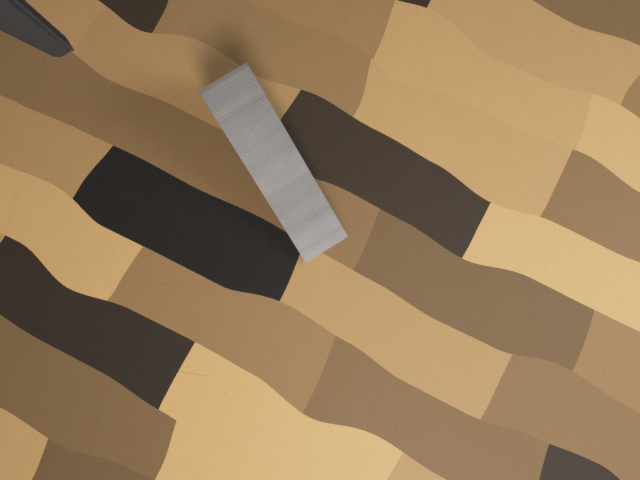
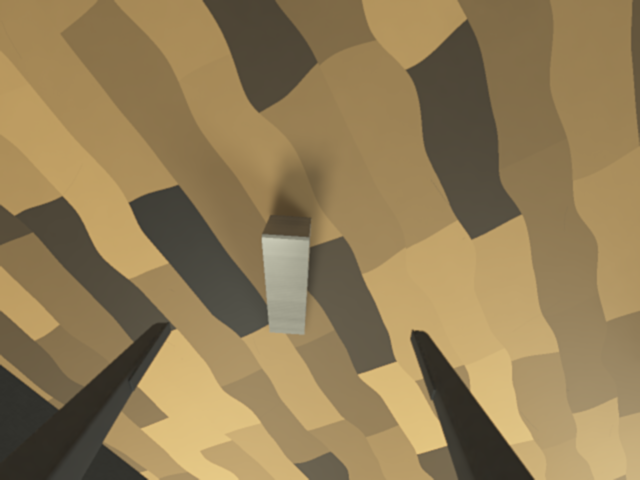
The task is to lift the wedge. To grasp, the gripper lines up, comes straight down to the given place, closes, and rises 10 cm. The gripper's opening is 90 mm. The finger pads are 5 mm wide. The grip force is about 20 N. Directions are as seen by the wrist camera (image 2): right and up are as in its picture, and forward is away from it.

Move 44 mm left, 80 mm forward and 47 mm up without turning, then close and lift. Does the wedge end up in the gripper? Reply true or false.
false

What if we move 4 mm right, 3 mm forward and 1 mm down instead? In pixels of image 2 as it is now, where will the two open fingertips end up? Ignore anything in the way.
(185, 325) and (419, 333)

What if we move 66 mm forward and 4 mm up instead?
(224, 289) and (378, 294)

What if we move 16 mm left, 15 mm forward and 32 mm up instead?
(150, 241) and (362, 247)

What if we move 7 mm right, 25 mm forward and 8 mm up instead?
(213, 293) and (411, 299)

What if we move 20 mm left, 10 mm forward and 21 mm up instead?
(131, 268) and (353, 275)

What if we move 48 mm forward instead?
(214, 301) and (385, 307)

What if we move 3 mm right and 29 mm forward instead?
(206, 309) and (399, 315)

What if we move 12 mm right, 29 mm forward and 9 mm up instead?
(226, 290) and (419, 296)
